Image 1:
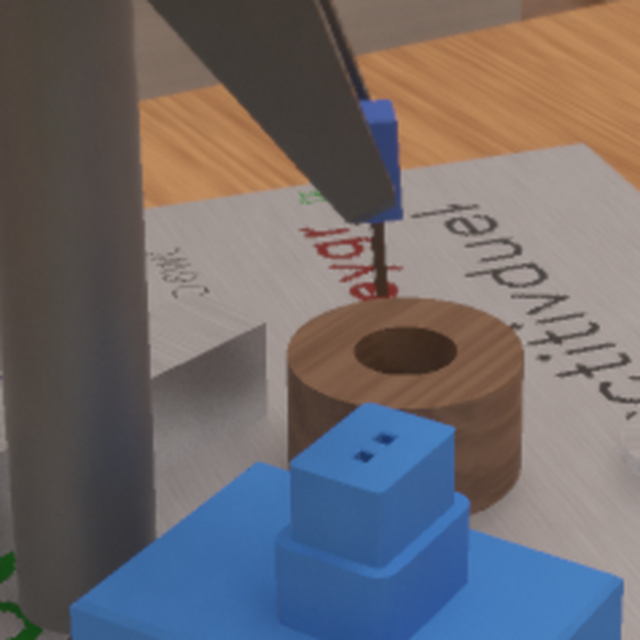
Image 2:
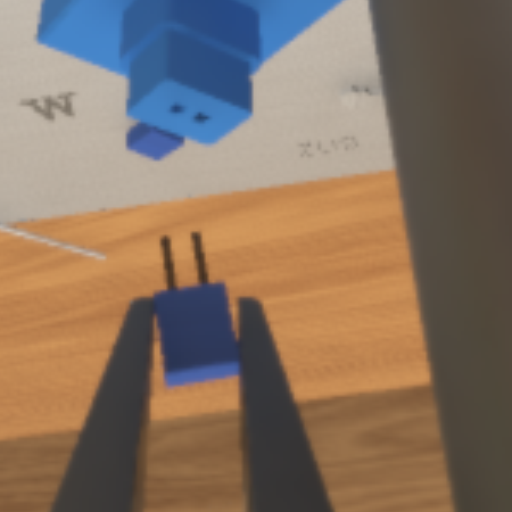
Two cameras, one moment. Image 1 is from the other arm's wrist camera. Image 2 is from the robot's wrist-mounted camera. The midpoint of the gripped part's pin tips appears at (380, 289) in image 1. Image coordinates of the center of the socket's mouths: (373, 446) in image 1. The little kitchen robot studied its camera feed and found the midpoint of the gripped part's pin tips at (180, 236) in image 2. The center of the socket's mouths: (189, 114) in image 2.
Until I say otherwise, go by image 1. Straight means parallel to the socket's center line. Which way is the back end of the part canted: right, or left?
It's canted left.

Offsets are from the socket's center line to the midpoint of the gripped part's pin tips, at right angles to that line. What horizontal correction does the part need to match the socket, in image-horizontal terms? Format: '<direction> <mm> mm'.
left 0.9 mm

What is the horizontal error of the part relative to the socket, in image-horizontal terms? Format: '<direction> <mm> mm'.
right 0.9 mm

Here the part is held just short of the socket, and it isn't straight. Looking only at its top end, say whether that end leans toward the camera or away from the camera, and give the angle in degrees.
Away from the camera, 9.2°

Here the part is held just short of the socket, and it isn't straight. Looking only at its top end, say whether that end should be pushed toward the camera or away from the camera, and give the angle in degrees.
Toward the camera, 9.2°

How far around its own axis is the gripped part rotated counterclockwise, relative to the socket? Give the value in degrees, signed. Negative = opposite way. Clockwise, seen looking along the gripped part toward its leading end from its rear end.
35.3
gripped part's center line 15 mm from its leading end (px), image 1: (373, 172)
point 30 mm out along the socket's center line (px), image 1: (373, 234)
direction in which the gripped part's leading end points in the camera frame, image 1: [0.05, 0.97, 0.24]
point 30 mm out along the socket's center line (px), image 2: (187, 274)
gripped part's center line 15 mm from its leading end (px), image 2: (194, 324)
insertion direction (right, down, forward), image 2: [0.00, -0.81, 0.59]
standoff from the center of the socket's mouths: 23.2 mm
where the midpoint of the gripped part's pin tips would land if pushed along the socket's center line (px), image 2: (182, 117)
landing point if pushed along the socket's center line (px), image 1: (380, 451)

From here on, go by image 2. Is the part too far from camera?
Yes

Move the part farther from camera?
No

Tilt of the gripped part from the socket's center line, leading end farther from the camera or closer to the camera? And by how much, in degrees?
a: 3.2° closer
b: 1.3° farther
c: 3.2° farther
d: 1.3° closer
c

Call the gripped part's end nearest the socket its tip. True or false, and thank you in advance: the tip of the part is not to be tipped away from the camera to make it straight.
True
